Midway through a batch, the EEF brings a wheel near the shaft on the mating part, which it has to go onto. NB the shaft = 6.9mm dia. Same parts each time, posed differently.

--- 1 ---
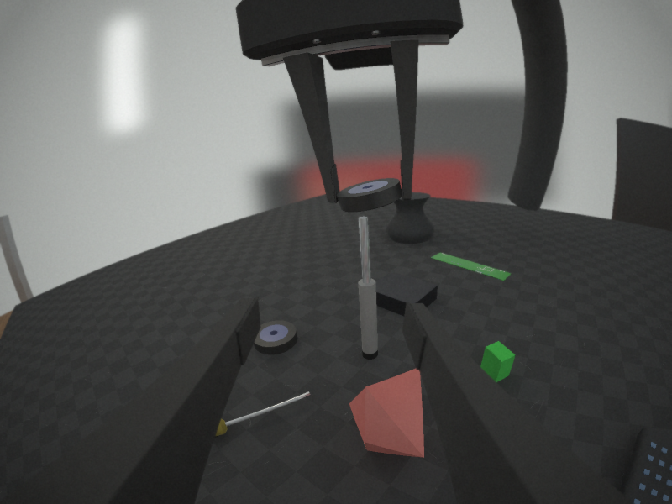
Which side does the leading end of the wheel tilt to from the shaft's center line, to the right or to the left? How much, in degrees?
Right, 10 degrees
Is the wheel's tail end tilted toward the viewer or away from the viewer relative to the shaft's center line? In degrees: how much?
Toward, 4 degrees

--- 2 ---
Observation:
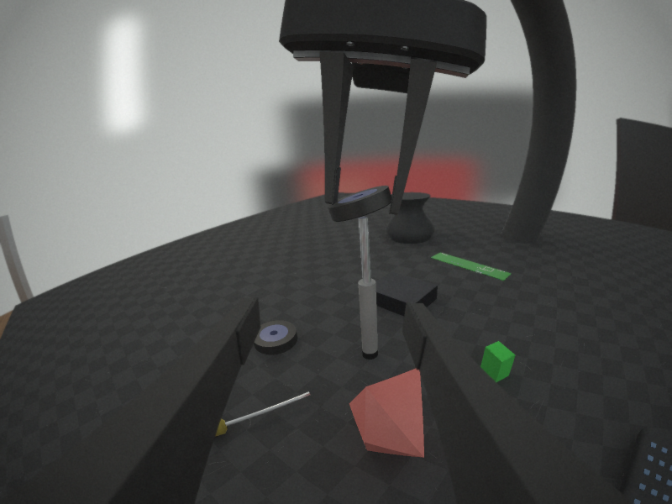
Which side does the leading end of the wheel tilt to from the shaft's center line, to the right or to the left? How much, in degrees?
Right, 15 degrees
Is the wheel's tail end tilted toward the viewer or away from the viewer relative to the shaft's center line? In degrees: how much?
Away, 2 degrees

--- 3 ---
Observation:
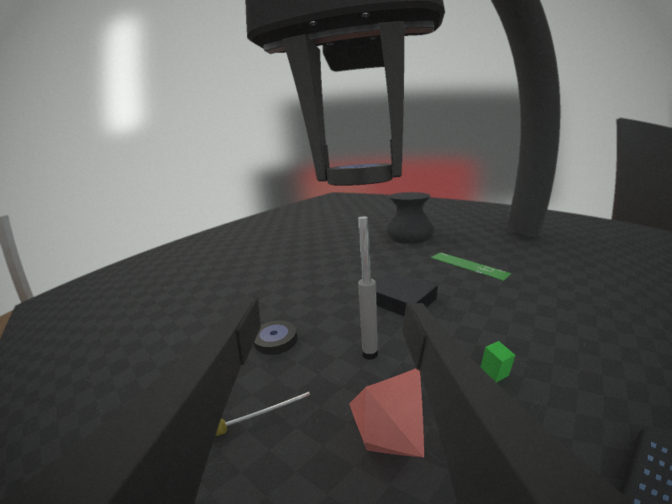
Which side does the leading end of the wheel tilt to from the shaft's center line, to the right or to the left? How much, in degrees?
0 degrees
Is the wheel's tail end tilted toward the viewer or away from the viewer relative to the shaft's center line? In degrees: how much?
0 degrees

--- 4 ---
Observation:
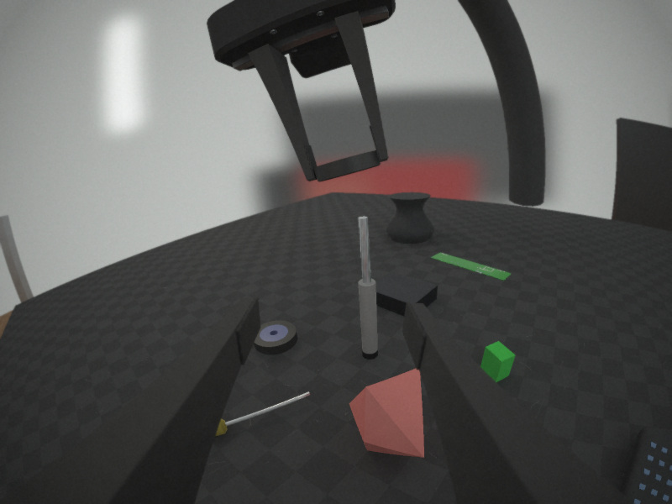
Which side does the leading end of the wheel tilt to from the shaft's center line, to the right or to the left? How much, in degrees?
Right, 11 degrees
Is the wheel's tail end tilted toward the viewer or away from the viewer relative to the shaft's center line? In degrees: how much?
Away, 3 degrees

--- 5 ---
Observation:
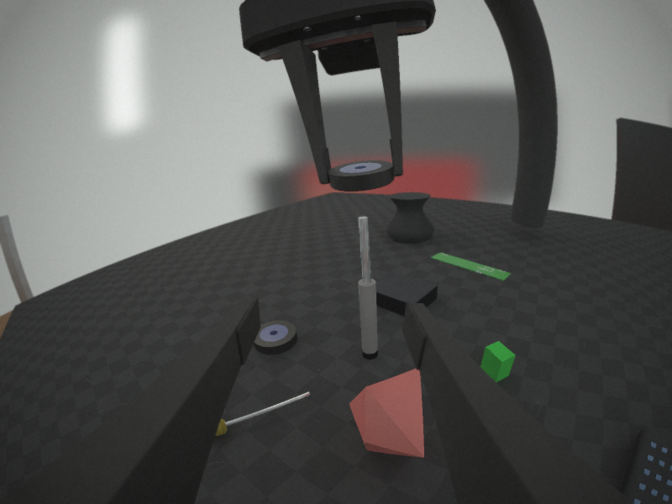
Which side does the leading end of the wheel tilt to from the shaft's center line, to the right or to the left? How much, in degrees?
Right, 3 degrees
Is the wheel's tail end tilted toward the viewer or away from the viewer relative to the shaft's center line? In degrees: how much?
Toward, 9 degrees

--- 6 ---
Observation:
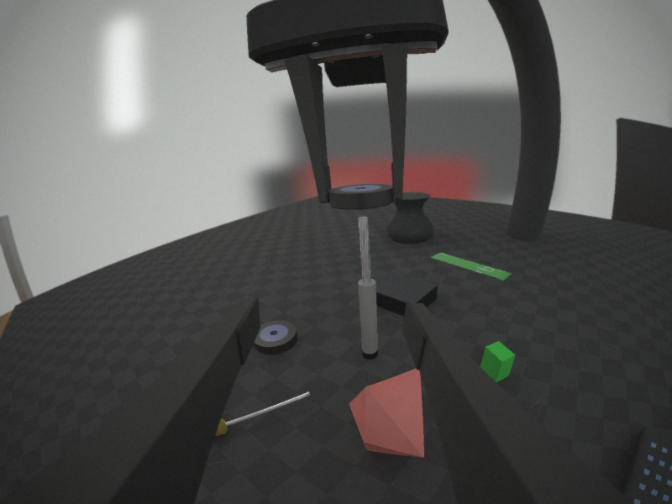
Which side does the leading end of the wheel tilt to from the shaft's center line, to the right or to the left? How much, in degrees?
0 degrees
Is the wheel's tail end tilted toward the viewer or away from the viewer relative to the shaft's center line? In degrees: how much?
0 degrees

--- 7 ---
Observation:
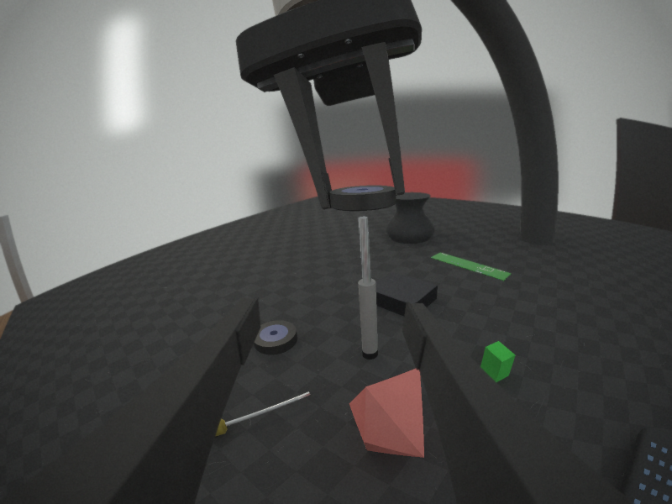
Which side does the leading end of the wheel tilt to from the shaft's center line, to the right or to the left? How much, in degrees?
0 degrees
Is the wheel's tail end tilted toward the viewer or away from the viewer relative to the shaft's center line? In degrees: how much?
Away, 1 degree

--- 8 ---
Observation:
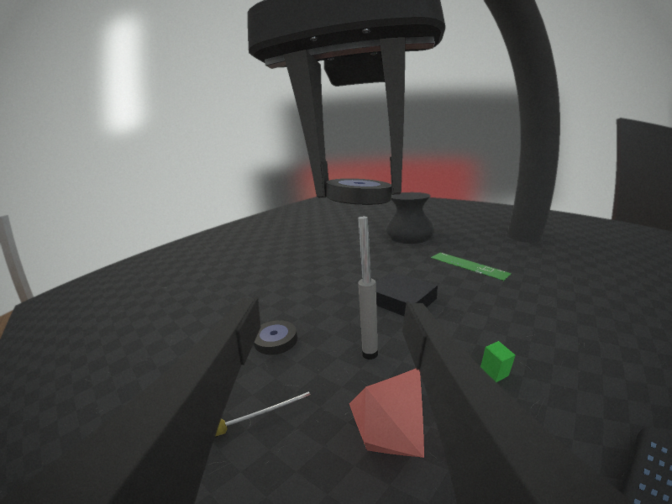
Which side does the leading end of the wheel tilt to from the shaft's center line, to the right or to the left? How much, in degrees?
Left, 7 degrees
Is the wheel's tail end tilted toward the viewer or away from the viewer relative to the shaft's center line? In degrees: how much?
Toward, 2 degrees
